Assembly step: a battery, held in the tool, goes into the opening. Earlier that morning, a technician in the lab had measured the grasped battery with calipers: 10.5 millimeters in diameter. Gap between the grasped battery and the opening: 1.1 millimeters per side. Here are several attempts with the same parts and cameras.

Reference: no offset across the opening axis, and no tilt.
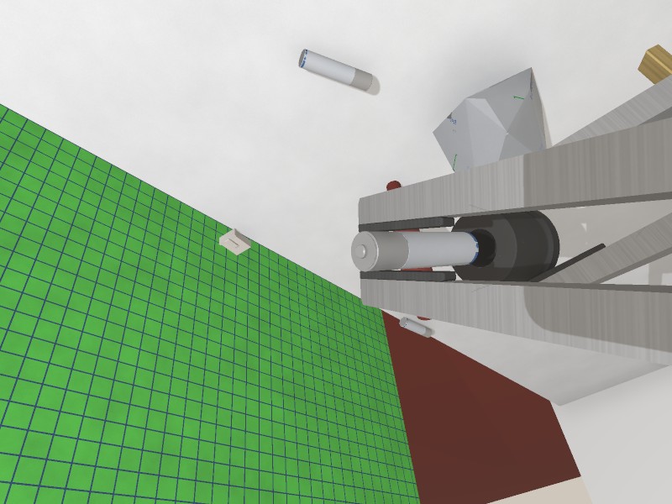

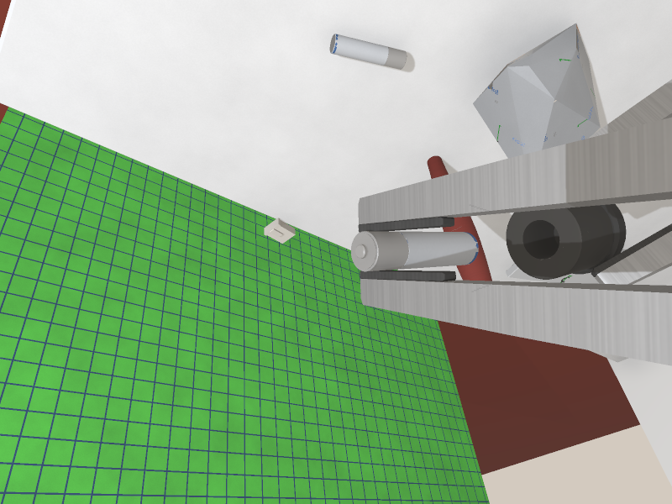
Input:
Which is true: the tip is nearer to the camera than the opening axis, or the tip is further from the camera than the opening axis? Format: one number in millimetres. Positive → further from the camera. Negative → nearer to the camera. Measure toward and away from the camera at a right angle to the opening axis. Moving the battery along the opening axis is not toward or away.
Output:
13.2
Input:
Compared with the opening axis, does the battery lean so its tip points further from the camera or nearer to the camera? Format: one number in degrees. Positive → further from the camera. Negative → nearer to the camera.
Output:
5
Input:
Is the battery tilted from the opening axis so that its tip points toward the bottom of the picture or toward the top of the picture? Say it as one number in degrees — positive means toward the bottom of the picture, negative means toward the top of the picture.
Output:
5
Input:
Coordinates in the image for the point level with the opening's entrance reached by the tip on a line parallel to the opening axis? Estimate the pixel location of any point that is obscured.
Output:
(504, 240)
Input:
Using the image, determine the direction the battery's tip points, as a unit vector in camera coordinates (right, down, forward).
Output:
[0.77, -0.02, 0.63]

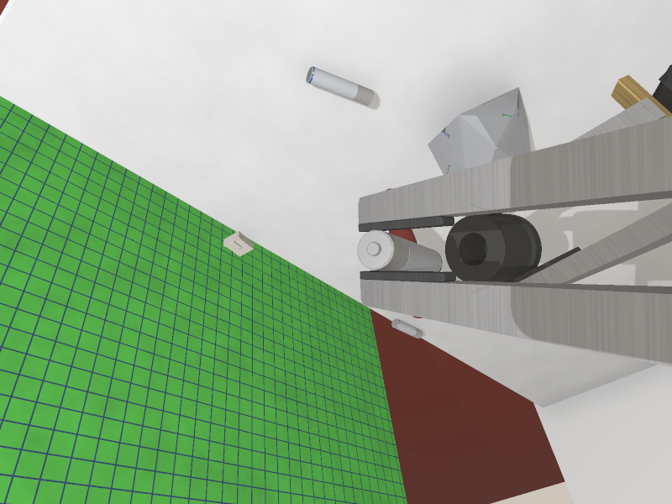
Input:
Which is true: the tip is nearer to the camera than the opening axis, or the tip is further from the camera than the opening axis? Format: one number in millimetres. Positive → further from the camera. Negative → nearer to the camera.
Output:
-0.1
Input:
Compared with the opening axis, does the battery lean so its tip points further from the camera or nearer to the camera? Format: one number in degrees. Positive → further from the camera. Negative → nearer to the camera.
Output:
20
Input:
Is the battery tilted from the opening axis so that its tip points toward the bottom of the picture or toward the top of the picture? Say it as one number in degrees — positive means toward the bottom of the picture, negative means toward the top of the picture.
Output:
6
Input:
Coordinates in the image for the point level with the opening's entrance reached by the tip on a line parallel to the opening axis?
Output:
(473, 262)
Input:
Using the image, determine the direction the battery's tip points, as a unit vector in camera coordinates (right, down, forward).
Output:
[0.48, 0.11, 0.87]

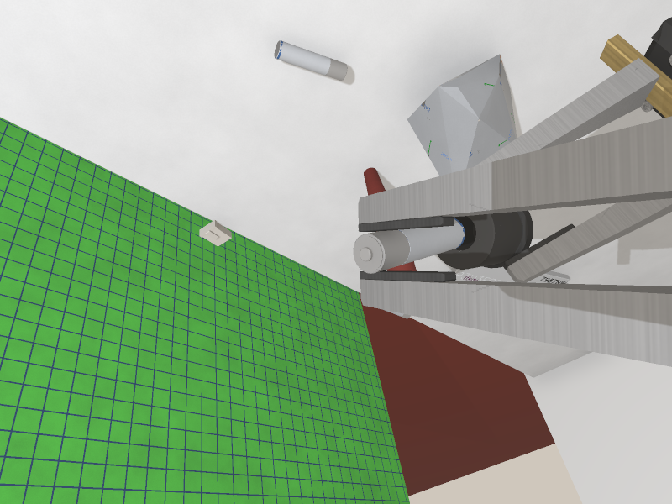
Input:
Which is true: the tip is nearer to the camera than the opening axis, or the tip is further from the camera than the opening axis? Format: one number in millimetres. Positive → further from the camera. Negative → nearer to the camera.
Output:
-4.2
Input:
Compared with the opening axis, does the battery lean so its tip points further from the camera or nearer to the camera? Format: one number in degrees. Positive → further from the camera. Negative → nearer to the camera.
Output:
5
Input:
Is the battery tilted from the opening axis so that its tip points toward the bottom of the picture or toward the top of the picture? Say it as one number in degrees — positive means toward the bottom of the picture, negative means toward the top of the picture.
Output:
-5
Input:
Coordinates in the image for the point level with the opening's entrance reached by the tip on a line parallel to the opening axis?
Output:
(470, 231)
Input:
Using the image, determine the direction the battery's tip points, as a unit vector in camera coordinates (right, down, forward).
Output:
[0.67, -0.15, 0.73]

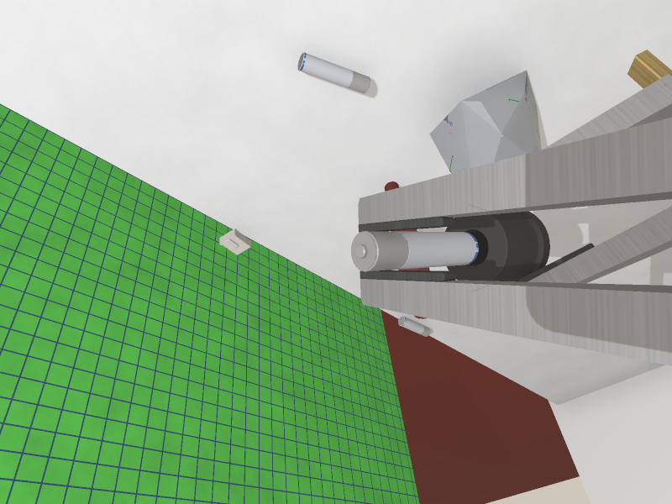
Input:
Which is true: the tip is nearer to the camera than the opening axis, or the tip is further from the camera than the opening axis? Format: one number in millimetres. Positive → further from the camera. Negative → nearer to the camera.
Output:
-4.6
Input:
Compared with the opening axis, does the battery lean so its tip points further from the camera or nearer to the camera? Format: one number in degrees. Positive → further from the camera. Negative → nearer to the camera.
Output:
0
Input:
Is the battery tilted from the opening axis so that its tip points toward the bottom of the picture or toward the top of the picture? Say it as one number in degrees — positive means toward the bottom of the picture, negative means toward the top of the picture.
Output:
0
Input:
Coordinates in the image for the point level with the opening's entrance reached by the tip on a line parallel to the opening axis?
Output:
(484, 247)
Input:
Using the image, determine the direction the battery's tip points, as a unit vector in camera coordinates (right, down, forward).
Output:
[0.77, -0.02, 0.63]

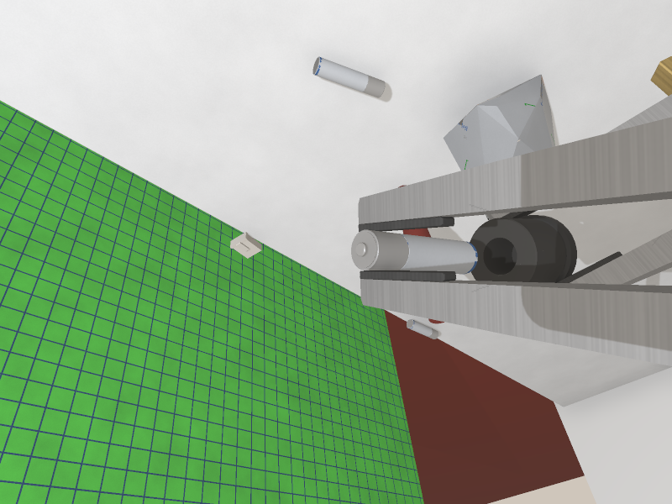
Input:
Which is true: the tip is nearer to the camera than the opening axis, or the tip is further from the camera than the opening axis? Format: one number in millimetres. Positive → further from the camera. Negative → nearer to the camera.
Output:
2.1
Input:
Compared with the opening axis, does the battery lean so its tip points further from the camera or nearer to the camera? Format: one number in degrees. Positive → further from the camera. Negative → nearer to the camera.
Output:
1
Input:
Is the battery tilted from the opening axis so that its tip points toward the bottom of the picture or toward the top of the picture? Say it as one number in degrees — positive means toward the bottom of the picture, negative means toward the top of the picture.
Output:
4
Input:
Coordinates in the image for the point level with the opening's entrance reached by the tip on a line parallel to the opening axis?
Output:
(494, 256)
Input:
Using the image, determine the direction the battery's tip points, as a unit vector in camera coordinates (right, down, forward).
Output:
[0.77, 0.06, 0.64]

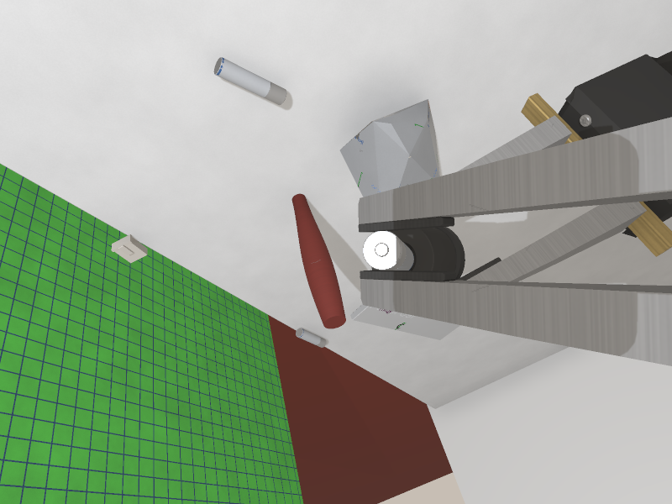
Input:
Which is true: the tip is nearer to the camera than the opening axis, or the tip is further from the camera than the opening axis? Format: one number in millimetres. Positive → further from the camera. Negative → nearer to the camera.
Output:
-2.0
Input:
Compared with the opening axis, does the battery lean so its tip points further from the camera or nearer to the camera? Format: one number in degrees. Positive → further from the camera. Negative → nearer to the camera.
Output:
23
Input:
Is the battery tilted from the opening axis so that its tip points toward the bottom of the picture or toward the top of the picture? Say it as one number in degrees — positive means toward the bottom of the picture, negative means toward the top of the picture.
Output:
3
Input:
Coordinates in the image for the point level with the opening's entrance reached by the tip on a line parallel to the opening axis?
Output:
(405, 259)
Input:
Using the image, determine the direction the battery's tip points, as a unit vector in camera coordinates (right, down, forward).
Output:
[0.23, 0.07, 0.97]

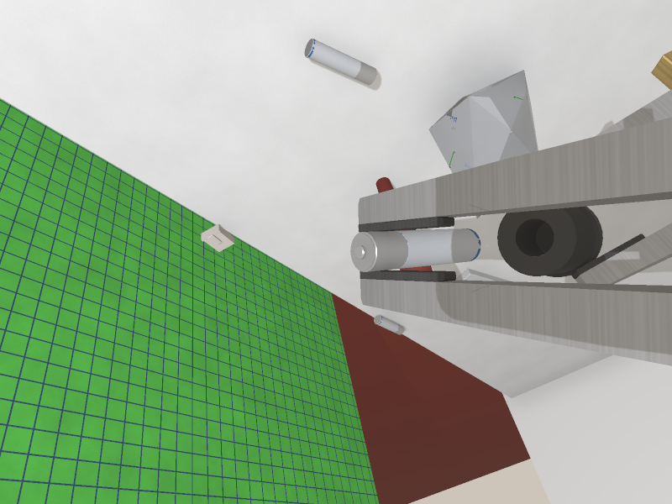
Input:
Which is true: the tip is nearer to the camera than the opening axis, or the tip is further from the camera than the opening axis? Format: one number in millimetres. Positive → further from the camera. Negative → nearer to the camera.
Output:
12.0
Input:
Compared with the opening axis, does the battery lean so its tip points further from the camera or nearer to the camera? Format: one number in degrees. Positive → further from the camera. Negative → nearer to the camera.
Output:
-9
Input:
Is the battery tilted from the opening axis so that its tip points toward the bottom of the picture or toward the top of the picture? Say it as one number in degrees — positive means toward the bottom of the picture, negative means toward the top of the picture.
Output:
-2
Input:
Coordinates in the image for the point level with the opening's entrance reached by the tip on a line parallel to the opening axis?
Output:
(499, 244)
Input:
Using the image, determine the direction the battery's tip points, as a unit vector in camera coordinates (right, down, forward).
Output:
[0.79, -0.05, 0.61]
